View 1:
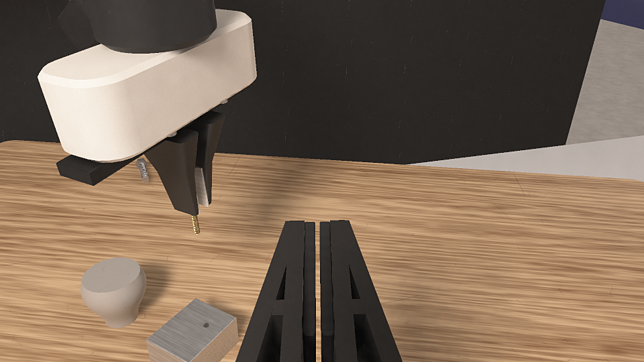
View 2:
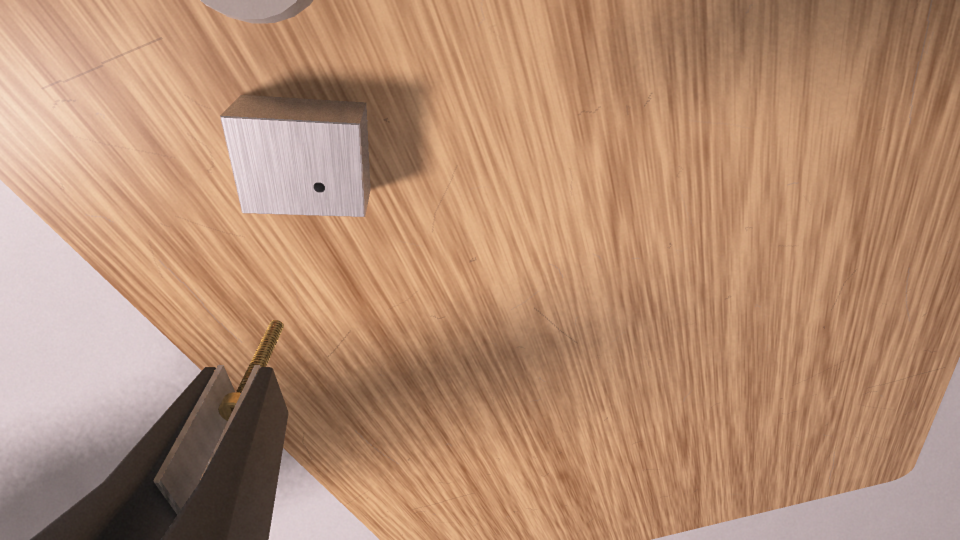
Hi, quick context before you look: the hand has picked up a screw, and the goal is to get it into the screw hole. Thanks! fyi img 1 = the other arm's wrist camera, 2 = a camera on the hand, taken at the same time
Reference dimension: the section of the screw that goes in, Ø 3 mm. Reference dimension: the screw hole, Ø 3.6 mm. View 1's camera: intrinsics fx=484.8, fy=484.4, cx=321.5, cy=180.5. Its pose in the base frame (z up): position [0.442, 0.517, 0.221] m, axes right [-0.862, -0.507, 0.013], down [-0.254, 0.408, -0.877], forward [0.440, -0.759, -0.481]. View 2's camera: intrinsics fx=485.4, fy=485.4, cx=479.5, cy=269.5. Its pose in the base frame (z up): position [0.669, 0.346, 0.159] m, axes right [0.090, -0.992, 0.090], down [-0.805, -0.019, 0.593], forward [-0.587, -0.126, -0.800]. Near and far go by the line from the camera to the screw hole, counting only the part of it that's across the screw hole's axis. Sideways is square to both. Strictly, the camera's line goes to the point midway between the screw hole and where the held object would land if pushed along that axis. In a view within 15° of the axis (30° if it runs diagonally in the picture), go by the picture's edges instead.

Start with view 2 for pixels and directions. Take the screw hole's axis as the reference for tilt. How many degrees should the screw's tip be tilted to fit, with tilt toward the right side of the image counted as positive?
-4°
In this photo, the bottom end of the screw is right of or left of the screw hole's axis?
Right
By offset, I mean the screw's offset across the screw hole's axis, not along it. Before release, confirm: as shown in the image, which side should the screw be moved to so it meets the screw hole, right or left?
Left
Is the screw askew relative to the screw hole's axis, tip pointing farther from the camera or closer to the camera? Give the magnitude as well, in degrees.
2 degrees closer
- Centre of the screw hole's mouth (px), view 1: (206, 325)
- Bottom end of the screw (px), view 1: (197, 232)
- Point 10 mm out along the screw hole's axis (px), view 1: (204, 311)
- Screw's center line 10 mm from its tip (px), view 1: (194, 216)
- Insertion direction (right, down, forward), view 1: [-0.01, 0.88, 0.48]
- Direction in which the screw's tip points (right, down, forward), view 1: [0.02, 0.84, 0.54]
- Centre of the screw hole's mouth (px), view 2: (319, 187)
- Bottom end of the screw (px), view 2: (277, 324)
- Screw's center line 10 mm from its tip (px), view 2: (260, 360)
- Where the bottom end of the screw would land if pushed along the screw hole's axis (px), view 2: (325, 189)
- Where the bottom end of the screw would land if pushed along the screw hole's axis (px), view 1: (209, 323)
